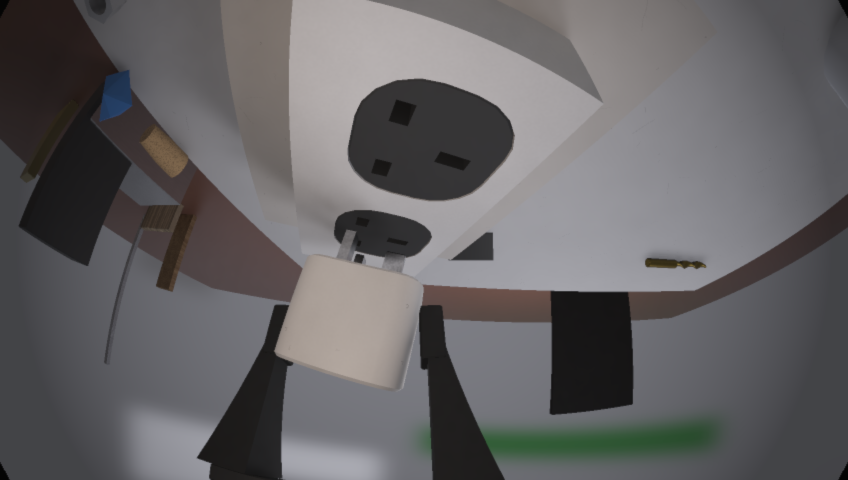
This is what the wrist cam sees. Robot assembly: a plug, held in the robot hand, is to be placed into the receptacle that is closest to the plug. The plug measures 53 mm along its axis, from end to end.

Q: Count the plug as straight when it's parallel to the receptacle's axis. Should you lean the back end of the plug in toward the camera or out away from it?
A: away
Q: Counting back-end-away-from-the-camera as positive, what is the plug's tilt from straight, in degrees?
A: -2 degrees
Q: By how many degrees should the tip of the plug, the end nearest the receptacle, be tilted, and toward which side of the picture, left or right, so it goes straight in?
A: 8° to the left
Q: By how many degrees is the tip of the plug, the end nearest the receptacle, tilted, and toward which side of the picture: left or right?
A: 8° to the right
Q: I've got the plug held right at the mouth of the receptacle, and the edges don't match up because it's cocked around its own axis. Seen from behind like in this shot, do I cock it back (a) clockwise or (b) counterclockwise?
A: a
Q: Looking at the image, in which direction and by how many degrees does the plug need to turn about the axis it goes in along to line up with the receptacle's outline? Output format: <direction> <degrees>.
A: clockwise 17
